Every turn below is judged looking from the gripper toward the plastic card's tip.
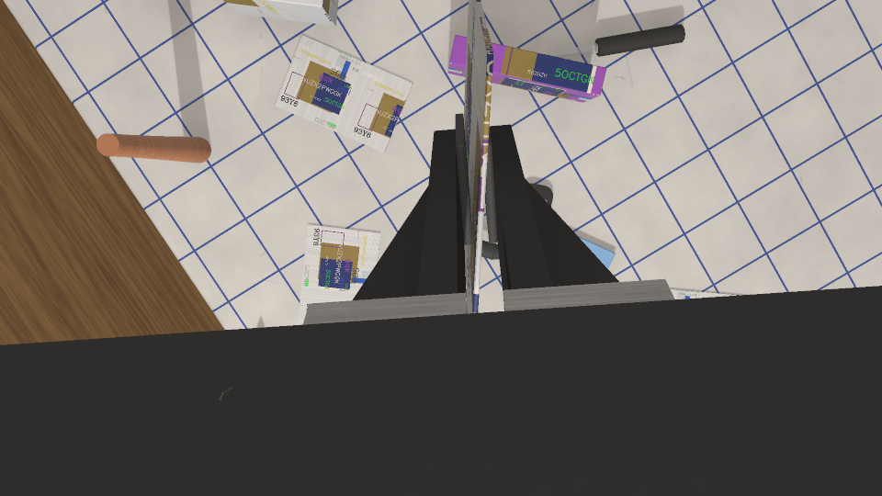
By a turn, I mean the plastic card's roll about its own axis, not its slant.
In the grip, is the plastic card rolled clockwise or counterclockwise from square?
clockwise
